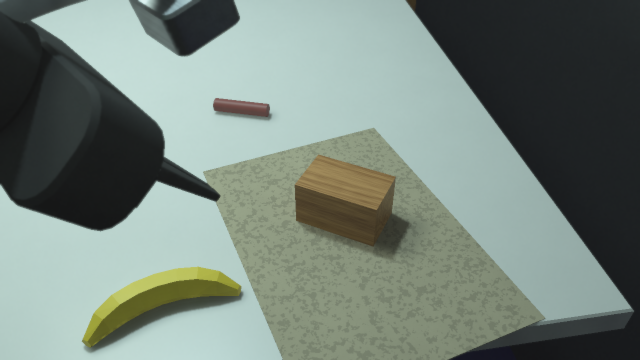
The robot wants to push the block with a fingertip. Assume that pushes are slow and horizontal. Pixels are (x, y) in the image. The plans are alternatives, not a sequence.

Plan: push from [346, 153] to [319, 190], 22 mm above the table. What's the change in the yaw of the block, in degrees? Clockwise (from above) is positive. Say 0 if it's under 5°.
-45

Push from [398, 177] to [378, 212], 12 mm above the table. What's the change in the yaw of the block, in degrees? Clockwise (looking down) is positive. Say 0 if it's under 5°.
46

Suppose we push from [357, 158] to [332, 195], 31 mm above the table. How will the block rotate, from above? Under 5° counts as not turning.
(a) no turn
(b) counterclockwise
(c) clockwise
b
